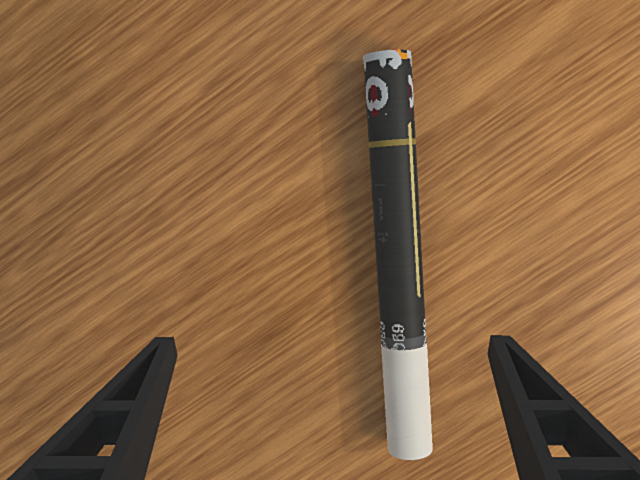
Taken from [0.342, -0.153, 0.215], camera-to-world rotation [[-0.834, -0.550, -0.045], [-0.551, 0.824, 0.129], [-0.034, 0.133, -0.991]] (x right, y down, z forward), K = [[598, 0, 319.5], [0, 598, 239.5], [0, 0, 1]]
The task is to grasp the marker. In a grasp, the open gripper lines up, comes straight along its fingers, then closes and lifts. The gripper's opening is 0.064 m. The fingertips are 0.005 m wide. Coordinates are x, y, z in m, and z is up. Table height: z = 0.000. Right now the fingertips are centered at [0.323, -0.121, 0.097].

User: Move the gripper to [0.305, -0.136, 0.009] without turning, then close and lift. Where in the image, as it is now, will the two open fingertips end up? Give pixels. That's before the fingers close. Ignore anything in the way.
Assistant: [310, 261] and [495, 259]

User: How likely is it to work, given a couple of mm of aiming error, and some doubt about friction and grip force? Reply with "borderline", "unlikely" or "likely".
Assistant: likely

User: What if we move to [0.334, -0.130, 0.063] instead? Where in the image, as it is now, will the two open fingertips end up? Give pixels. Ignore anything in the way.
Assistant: [193, 255] and [442, 252]

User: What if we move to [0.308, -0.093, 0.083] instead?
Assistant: [186, 457] and [457, 458]

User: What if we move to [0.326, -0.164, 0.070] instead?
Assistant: [289, 162] and [558, 157]

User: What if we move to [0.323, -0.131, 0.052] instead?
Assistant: [238, 267] and [469, 265]
